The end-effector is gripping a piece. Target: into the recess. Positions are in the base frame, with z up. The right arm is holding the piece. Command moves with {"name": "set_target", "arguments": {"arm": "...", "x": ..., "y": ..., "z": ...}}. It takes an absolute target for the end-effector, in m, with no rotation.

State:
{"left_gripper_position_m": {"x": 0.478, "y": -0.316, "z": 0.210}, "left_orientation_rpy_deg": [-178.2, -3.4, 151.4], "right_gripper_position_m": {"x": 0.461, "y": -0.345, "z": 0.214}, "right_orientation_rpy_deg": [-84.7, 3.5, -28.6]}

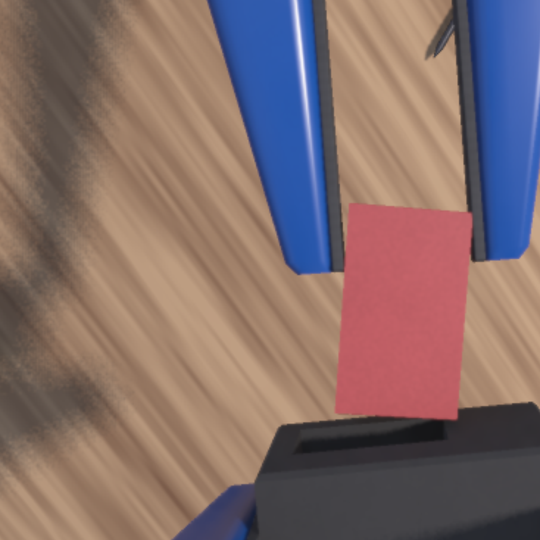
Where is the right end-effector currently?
{"x": 0.461, "y": -0.345, "z": 0.214}
